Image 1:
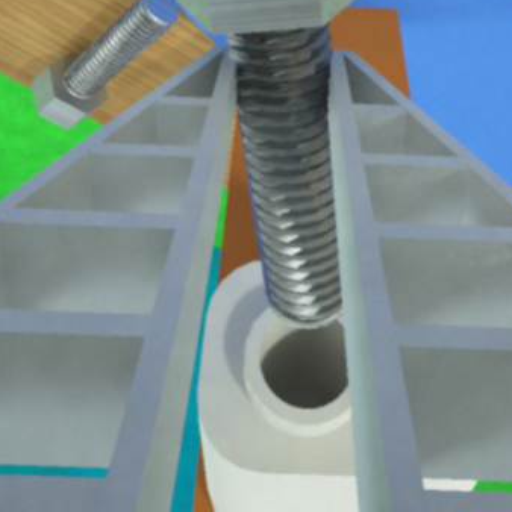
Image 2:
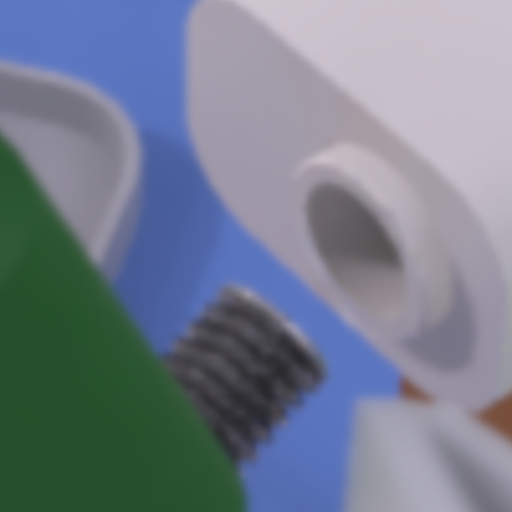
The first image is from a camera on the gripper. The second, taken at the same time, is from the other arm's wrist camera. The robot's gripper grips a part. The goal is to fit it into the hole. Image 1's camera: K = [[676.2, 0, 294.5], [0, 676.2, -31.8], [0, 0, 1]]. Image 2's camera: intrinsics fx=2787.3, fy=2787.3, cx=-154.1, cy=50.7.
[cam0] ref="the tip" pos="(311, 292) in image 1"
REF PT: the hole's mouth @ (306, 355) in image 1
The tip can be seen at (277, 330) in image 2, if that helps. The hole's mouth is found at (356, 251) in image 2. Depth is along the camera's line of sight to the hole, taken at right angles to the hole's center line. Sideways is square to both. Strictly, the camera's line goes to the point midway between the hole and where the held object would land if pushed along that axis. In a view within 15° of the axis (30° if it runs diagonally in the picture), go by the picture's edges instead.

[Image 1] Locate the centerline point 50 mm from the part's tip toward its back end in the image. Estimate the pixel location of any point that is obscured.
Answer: (279, 38)
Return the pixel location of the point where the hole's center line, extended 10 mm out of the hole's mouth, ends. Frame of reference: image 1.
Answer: (309, 329)
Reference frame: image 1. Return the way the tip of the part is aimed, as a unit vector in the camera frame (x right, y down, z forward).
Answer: [0.10, 0.93, 0.35]
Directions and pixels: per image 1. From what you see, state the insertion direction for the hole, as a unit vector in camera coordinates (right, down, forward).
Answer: [-0.04, 0.78, 0.62]
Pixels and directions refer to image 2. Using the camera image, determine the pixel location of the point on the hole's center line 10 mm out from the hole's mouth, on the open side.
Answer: (286, 292)
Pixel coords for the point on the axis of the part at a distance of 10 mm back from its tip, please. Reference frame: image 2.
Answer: (219, 395)
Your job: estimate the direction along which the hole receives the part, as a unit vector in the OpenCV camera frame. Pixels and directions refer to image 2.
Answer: [0.83, -0.43, 0.35]
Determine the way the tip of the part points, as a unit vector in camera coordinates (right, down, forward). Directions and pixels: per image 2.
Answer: [0.68, -0.70, 0.22]
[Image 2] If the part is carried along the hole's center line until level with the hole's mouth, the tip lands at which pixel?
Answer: (352, 284)
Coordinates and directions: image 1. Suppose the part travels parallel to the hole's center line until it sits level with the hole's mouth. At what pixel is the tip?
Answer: (307, 321)
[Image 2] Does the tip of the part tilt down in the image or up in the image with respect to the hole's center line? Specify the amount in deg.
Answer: up, 16 deg
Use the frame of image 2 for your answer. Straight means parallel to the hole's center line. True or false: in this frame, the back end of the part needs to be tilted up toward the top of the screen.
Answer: True
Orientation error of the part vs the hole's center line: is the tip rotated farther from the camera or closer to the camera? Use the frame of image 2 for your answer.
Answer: closer
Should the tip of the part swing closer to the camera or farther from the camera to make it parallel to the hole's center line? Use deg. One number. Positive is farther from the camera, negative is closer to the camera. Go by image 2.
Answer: +10
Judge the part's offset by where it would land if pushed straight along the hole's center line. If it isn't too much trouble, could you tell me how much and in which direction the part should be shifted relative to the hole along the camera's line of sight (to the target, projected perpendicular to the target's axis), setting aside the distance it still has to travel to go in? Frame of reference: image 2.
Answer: 5 mm toward the camera
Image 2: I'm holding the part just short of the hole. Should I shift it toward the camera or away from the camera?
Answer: I should shift it toward the camera.
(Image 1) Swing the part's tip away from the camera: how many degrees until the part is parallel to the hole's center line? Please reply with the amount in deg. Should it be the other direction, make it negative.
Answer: +16
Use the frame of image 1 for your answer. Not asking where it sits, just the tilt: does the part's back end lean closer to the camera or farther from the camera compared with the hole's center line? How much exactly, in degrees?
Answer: farther, 16 deg
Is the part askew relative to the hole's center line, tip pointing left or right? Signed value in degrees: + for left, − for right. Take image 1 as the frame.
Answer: -10
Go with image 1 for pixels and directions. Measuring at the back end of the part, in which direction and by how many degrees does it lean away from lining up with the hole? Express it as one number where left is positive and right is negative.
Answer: +10°
